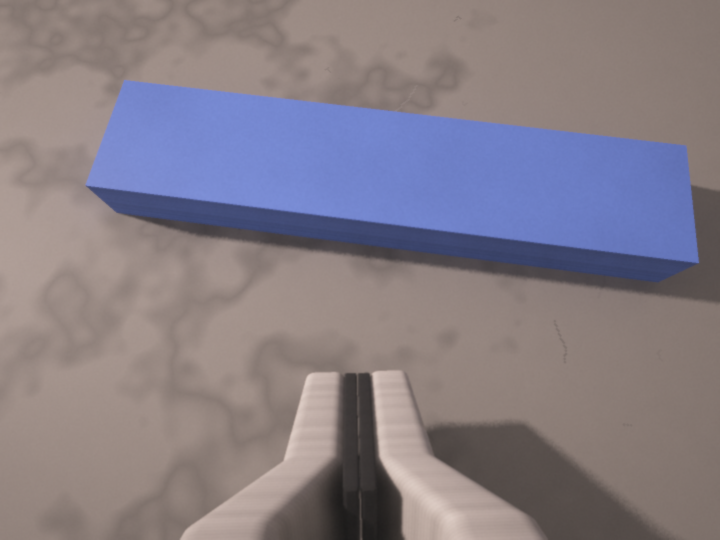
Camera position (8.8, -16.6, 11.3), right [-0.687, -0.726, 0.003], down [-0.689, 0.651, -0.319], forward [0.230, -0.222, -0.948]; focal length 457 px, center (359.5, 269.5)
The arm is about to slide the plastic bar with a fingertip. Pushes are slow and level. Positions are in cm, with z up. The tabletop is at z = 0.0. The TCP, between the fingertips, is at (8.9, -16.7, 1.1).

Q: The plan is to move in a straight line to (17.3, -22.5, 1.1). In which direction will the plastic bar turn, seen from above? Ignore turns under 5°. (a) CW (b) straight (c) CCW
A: a
